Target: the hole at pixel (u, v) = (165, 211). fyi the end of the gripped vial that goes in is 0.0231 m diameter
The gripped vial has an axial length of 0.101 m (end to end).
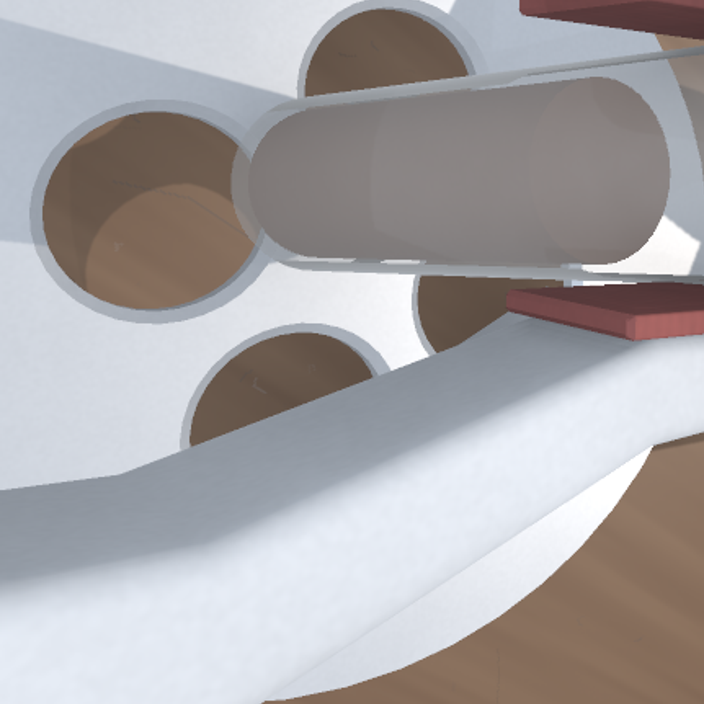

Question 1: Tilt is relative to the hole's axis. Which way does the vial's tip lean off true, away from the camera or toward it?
Toward

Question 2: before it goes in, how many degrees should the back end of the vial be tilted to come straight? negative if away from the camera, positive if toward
+11°

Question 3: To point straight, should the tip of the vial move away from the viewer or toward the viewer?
away

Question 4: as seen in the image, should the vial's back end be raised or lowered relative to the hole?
it should be lowered.

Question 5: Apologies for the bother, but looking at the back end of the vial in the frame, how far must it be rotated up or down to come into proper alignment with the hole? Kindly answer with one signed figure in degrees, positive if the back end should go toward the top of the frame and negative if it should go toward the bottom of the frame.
-4°

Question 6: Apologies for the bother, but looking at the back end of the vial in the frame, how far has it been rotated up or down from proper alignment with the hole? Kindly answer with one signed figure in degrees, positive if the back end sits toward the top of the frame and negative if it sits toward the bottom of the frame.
+4°

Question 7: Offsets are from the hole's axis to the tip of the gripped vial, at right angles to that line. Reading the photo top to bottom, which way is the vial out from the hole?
Toward the top

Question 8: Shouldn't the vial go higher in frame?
No

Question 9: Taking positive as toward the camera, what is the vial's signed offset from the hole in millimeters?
-15.8 mm

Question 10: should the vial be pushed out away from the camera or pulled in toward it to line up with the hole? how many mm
pulled in toward the camera, 15.8 mm

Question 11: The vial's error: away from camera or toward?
Away from the camera.
